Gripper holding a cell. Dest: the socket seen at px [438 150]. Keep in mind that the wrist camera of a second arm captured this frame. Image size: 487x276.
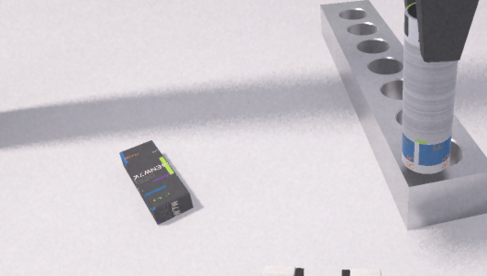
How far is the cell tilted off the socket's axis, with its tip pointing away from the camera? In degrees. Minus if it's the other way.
1.1
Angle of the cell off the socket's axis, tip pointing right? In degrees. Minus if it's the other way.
0.4
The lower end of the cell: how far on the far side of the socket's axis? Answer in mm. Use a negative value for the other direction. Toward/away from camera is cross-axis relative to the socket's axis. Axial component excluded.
-11.8
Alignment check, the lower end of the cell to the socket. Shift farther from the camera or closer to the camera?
Farther
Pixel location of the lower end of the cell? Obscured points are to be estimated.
(425, 158)
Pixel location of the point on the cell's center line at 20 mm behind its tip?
(427, 121)
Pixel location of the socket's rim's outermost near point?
(438, 165)
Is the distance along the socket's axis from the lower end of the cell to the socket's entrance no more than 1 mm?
No
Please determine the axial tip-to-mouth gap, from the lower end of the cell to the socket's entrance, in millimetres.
4.4
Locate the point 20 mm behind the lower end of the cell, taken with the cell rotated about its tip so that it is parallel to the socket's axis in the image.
(427, 120)
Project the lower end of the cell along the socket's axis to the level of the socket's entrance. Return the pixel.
(424, 165)
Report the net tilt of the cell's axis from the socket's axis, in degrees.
1.2
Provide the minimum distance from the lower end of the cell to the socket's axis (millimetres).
13.1
